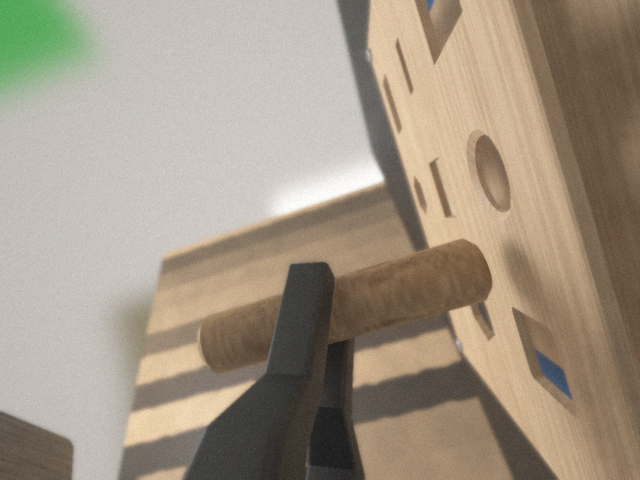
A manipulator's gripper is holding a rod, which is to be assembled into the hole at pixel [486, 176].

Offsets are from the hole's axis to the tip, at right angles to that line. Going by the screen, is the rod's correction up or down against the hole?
The correction is up on the screen.
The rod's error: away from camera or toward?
Away from the camera.
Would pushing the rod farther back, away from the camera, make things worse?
Yes
